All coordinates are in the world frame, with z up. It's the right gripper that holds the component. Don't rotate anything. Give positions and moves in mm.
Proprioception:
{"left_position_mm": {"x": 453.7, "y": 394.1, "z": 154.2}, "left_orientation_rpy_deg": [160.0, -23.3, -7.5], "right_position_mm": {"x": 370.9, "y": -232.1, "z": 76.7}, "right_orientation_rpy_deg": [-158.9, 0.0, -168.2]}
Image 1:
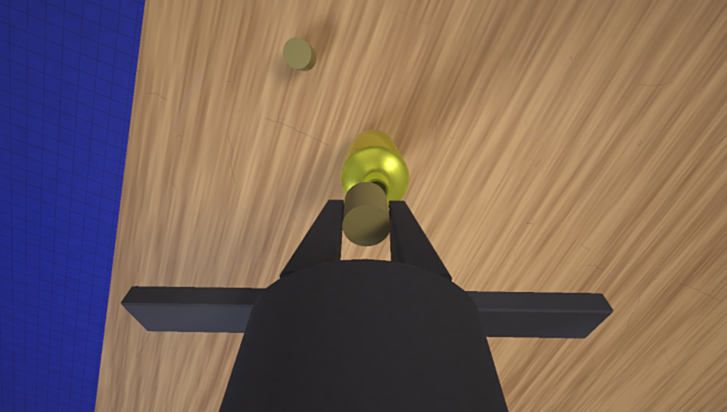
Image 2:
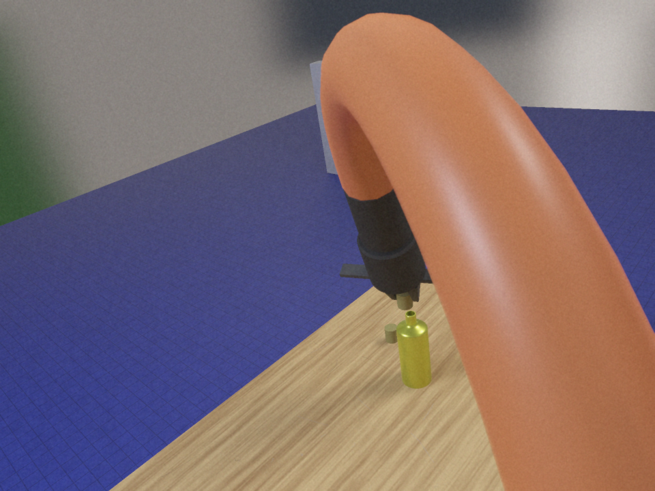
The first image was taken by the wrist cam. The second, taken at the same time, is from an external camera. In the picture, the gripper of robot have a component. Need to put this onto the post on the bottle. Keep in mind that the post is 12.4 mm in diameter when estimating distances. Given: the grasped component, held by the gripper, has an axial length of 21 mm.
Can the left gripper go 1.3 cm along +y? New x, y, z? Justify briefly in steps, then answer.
Now at {"x": 453.7, "y": 394.1, "z": 154.2}
Move by {"x": 0.0, "y": 13.0, "z": 0.0}
x: 453.7 + 0.0 = 453.7
y: 394.1 + 13.0 = 407.1
z: 154.2 + 0.0 = 154.2
Final answer: {"x": 453.7, "y": 407.1, "z": 154.2}
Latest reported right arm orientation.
[-158.9, 0.0, -168.2]
